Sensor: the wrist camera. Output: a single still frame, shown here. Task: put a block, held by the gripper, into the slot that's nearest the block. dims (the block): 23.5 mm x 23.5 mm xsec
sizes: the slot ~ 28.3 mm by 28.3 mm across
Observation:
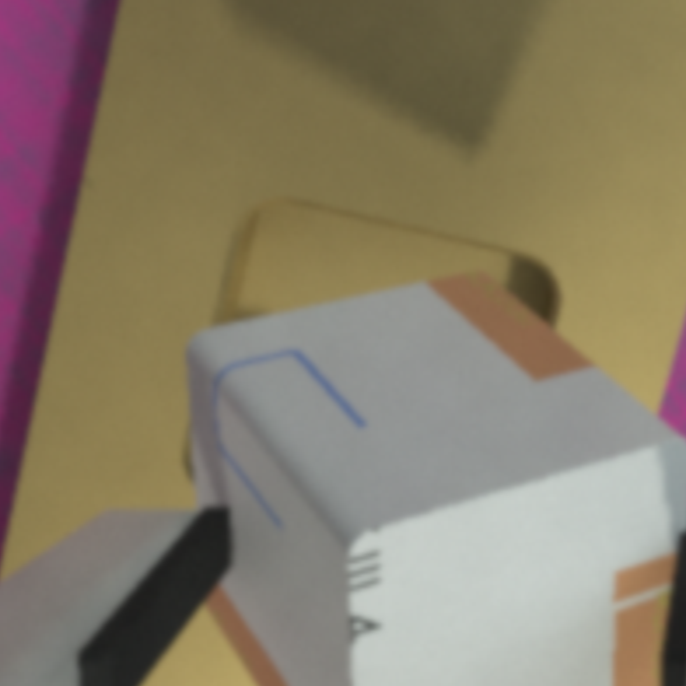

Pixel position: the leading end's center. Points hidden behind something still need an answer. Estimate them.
[350, 438]
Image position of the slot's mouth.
[372, 378]
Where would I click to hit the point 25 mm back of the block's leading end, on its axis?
[500, 609]
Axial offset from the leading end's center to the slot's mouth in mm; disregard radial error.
27.7 mm
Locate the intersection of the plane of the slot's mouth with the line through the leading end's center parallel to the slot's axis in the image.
[385, 319]
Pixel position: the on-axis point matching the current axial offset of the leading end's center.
[334, 508]
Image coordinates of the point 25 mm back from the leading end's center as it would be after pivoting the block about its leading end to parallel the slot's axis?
[303, 596]
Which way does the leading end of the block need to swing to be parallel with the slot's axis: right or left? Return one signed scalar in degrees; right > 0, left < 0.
+29
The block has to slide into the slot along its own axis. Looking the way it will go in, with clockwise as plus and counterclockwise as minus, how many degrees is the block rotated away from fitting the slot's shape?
-16°
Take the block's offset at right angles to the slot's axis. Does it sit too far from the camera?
No.
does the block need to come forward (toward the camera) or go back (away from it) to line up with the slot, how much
back, 5.7 mm
